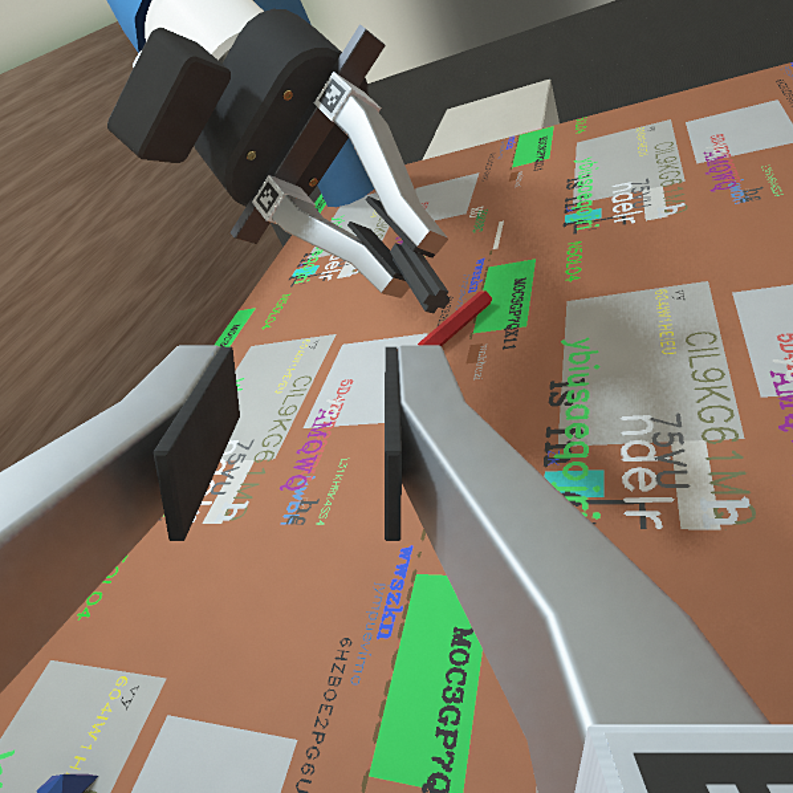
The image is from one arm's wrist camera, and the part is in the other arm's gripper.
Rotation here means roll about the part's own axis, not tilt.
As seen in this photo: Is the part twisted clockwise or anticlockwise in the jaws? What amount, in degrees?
Anticlockwise, 9°
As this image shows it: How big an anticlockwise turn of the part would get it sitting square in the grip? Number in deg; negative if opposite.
-9
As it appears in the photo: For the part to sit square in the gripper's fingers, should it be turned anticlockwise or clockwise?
Clockwise
